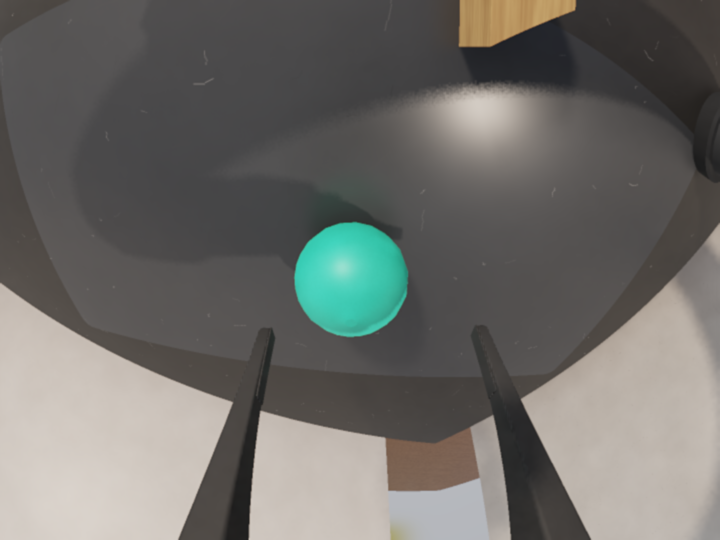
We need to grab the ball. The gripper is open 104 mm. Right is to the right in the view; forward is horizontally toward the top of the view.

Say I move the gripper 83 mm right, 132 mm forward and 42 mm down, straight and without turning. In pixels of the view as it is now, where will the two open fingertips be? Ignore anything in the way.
[451, 38] and [624, 90]

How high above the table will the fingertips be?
39 mm

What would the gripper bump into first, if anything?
Nothing

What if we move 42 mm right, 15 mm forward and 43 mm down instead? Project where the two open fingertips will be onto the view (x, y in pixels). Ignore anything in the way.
[354, 256] and [518, 257]

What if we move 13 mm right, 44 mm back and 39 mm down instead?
[314, 328] and [459, 325]

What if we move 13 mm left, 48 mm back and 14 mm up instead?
[267, 397] and [437, 396]

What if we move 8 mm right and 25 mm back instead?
[296, 360] and [473, 355]
